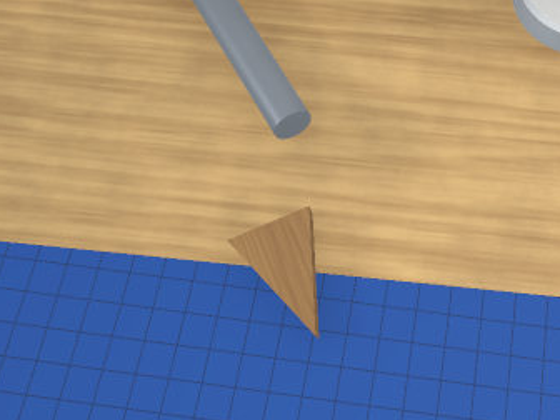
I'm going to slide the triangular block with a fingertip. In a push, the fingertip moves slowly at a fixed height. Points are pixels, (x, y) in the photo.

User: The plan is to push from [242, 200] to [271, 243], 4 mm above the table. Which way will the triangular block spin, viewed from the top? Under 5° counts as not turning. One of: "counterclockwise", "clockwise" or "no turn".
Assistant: no turn
